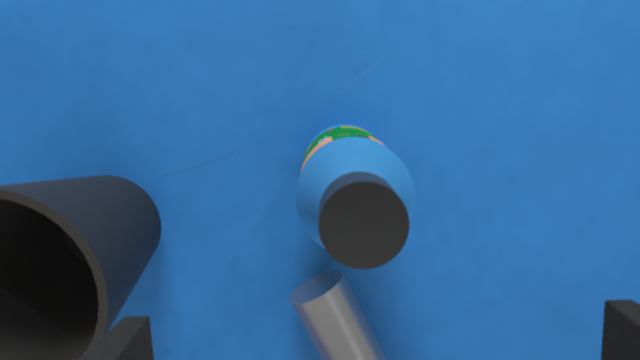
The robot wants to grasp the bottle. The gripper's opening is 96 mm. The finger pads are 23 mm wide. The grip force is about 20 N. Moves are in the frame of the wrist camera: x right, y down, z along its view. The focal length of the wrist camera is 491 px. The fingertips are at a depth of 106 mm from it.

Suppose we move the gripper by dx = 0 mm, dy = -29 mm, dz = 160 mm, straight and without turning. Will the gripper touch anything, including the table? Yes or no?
Yes

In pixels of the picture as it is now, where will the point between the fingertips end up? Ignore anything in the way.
(343, 197)
